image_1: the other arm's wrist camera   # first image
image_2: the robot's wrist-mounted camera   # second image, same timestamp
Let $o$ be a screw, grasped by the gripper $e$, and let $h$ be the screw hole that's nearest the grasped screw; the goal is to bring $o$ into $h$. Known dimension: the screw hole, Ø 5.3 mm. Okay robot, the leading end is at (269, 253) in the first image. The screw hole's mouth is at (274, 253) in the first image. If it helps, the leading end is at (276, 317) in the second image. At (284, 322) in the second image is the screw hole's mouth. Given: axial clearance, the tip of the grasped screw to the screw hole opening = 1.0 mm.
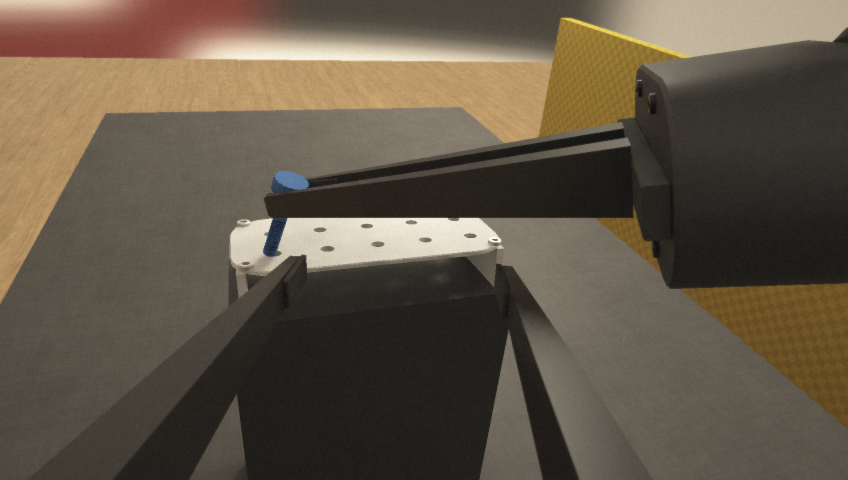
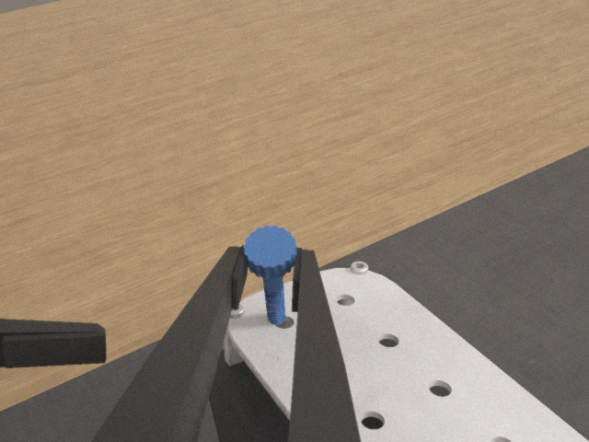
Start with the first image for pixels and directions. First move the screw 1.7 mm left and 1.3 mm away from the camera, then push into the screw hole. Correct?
Not yet. That move goes the wrong way. Tilt the screw's tail end 17.1 deg left and 12.5 deg away from the camera, pivoting on its leading end. Shift the screw 1.7 mm right and 1.3 mm away from the camera. Then guide it straight in.
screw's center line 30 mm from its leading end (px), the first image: (290, 183)
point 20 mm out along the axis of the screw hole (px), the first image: (270, 202)
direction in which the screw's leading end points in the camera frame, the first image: [-0.38, 0.80, 0.47]
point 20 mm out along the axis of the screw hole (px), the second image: (284, 258)
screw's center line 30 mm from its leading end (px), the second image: (270, 249)
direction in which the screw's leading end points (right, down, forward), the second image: [0.02, 0.63, 0.78]
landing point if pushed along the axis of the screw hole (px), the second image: (276, 320)
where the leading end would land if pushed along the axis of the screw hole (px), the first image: (269, 255)

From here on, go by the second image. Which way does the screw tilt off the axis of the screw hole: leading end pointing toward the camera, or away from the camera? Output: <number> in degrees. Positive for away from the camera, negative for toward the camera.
20.9
